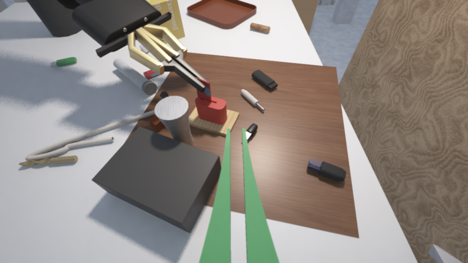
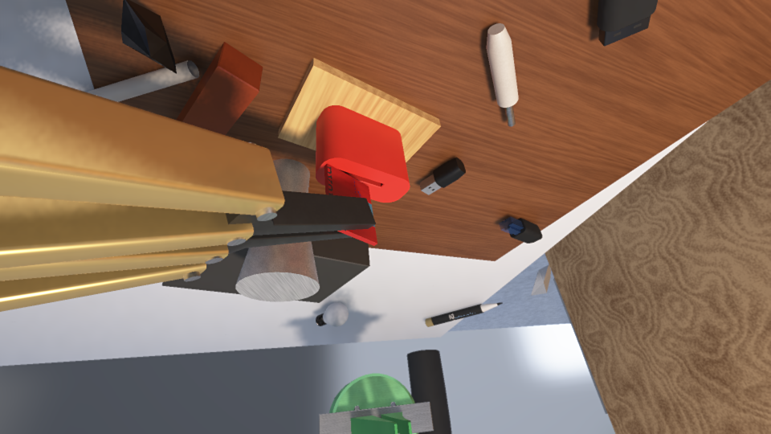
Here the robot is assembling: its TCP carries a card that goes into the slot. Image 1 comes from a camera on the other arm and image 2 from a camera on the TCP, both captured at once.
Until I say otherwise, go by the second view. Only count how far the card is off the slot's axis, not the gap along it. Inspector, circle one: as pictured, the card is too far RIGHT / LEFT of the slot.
Left
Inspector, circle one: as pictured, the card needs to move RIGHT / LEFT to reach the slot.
Right
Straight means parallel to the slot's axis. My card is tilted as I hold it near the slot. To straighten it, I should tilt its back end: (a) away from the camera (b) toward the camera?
a
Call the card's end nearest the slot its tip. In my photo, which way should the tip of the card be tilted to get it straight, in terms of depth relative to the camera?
Toward the camera
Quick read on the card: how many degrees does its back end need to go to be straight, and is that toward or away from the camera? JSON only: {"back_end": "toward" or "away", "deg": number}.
{"back_end": "away", "deg": 5}
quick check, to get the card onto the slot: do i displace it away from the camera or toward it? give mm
away from the camera, 3 mm
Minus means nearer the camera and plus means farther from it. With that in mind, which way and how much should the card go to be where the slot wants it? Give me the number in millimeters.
+3 mm
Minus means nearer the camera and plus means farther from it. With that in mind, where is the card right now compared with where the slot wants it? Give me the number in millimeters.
-3 mm
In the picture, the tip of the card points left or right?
left
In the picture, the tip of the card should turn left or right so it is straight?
right
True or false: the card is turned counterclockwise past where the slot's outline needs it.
False
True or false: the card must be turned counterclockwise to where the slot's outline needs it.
True
